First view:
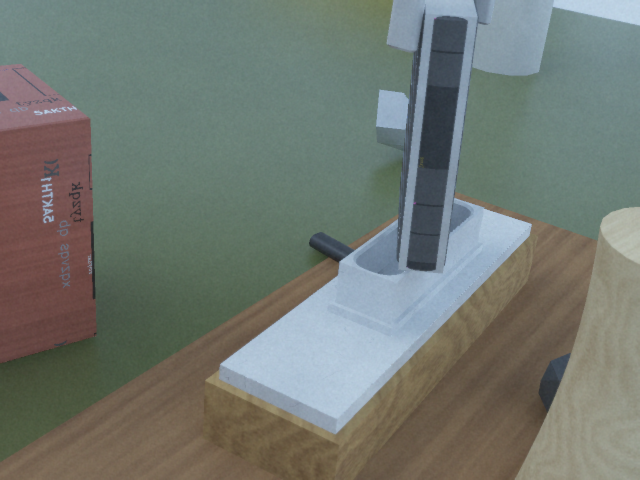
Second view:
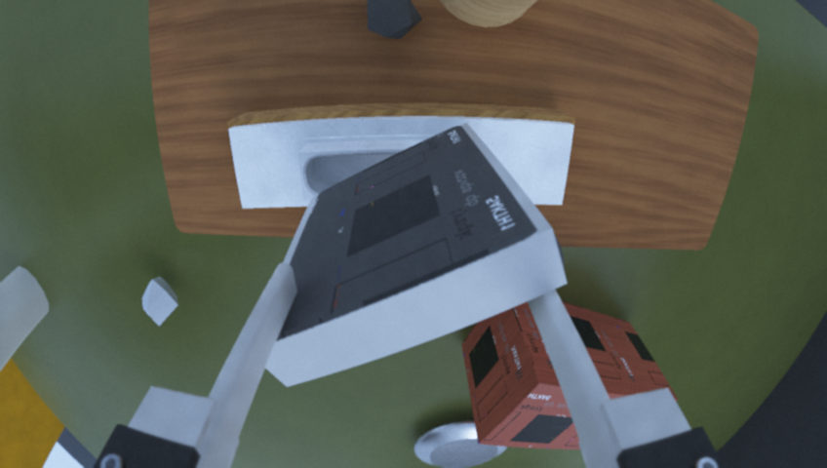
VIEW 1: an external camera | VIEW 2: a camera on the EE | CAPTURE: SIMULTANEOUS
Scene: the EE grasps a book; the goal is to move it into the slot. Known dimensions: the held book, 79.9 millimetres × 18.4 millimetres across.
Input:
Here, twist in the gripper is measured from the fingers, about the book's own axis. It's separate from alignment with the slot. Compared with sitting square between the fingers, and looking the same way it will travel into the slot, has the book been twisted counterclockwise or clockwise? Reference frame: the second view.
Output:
counterclockwise
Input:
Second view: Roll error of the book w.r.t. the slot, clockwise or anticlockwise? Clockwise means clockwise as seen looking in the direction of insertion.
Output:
anticlockwise
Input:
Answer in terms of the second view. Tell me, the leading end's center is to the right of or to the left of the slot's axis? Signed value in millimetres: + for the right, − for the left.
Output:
2.3
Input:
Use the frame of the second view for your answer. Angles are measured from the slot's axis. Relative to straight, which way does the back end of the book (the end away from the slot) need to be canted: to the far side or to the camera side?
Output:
Camera side
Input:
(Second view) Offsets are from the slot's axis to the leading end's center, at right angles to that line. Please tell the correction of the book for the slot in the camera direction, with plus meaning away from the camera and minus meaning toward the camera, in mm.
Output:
+1.8 mm
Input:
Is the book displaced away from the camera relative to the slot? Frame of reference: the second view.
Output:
No
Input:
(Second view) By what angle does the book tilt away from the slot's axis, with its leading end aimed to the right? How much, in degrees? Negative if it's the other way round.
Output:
-2
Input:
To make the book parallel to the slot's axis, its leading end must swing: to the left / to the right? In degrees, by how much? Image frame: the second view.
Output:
2 deg right
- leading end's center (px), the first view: [420, 223]
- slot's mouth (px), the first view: [417, 232]
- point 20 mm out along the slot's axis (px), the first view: [424, 188]
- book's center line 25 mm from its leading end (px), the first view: [427, 167]
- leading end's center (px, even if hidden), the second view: [394, 175]
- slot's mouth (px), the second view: [389, 174]
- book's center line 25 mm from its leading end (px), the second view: [395, 198]
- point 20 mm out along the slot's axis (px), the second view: [388, 190]
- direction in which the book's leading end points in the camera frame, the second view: [-0.05, -0.50, 0.86]
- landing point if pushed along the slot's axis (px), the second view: [395, 171]
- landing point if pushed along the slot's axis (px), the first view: [418, 235]
